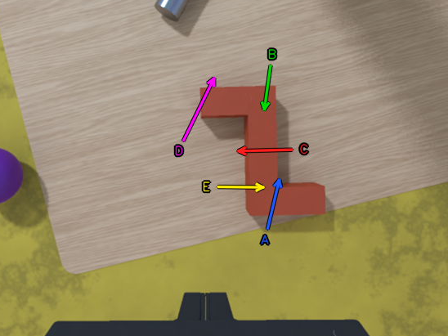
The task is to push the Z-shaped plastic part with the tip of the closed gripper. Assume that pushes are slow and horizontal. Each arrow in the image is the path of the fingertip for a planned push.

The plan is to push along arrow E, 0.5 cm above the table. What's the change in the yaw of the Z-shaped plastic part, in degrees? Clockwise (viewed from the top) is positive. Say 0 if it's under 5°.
-25
